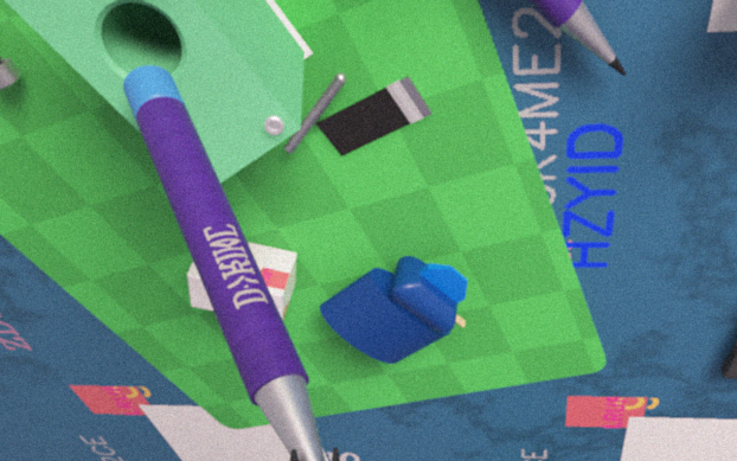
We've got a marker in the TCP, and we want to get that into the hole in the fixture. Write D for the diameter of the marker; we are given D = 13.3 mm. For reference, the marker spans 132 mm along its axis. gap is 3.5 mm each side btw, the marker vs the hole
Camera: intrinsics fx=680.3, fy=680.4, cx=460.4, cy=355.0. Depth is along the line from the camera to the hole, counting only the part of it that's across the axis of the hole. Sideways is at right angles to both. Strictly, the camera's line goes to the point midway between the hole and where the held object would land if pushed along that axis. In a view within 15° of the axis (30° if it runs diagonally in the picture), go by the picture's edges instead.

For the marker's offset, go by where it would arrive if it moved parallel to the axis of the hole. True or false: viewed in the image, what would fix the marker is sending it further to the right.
False
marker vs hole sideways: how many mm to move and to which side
5.5 mm, left
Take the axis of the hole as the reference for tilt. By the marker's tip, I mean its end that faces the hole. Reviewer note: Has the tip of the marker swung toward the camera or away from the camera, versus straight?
The tip has swung 3° toward the camera.
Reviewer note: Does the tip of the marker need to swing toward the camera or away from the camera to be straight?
The tip needs to swing 3° away from the camera.
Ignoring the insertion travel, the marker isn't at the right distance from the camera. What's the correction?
Bring it closer to the camera.
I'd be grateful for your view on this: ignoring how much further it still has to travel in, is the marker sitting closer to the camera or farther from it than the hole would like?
farther
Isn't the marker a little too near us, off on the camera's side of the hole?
No
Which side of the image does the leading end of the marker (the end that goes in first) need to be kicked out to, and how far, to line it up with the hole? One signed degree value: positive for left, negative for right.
-28°
